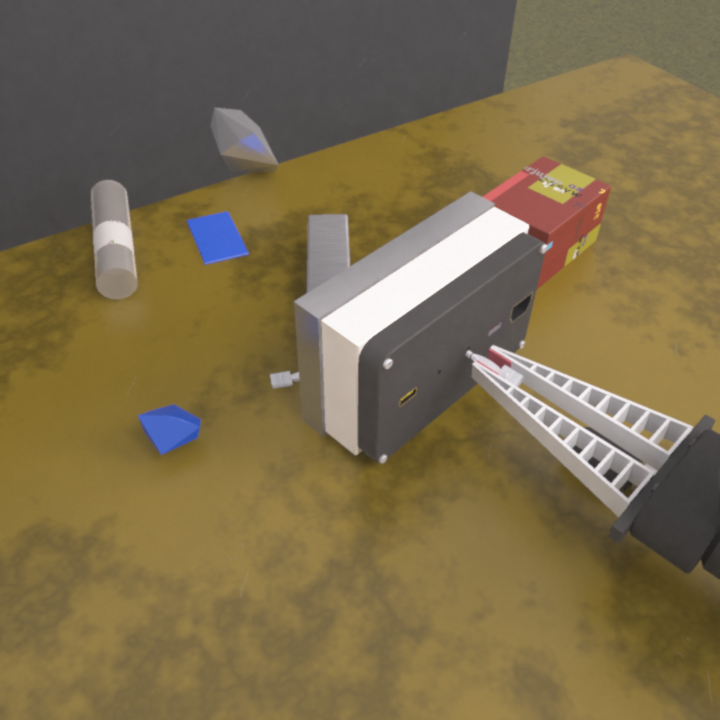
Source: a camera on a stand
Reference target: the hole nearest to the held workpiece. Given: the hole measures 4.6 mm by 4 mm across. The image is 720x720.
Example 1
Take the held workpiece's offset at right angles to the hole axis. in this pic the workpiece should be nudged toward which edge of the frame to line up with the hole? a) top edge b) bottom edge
a

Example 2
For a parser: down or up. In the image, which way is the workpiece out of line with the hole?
down

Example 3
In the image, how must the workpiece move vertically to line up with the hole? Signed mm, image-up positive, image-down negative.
+1.6 mm

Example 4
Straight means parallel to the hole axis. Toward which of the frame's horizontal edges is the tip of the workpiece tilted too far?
Toward the bottom edge
